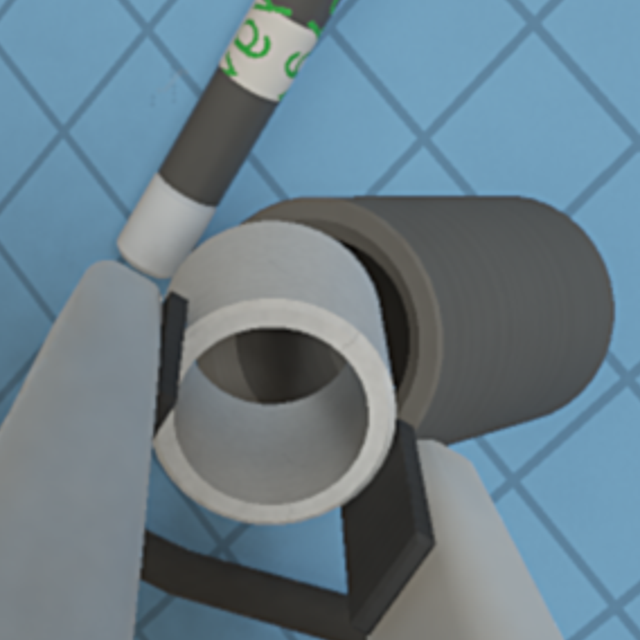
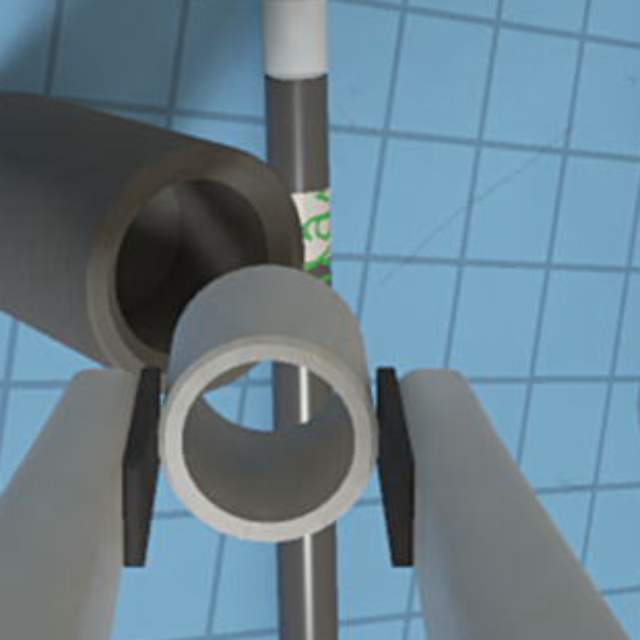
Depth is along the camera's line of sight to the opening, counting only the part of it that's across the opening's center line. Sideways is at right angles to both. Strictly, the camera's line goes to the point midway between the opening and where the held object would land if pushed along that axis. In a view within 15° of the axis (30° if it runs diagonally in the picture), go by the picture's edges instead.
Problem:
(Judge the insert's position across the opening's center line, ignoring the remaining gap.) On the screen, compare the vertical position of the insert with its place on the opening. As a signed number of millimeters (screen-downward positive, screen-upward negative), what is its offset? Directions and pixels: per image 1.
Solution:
-2 mm
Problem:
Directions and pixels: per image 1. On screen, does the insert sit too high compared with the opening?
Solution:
Yes
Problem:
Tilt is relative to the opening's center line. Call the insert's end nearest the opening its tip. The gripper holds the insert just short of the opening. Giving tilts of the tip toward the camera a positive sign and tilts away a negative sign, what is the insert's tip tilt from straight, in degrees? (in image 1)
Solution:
-28°
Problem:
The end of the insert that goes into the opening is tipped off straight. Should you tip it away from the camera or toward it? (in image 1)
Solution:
toward
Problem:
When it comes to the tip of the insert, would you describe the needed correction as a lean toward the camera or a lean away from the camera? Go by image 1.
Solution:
Toward
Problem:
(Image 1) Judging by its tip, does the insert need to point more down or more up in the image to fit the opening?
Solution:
down
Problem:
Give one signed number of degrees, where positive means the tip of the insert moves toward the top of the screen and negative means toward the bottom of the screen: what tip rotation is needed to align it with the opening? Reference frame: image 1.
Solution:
-21
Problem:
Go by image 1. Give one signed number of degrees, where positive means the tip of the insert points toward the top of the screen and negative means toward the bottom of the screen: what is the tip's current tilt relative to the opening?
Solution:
21
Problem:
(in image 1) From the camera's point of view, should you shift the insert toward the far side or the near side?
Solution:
The far side
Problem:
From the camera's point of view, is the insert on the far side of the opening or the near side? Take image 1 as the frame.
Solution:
The near side
